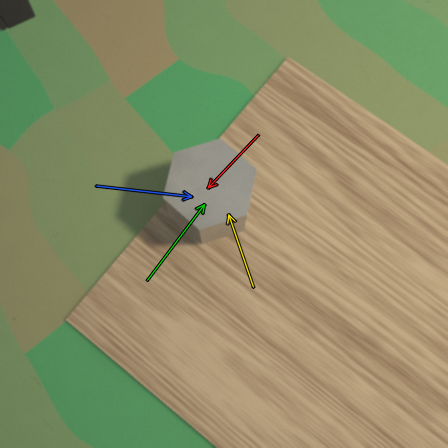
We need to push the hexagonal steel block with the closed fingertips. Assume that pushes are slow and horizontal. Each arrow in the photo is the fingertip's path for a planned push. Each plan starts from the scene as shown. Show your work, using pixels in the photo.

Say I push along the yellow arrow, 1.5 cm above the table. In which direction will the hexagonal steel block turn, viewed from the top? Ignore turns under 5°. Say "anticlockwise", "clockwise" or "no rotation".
Center of mass: (210, 193)
Path: (253, 287) to (228, 215)
Looking along the push, its line passes 0.7 cm right of the center of mass.
Pushing on the right turns it counterclockwise.
Answer: anticlockwise

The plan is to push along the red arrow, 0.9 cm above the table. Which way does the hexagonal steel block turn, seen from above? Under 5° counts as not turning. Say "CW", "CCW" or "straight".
Center of mass: (210, 193)
Path: (258, 135) to (208, 187)
Looking along the push, its line passes 0.6 cm right of the center of mass.
Pushing on the right turns it counterclockwise.
Answer: CCW
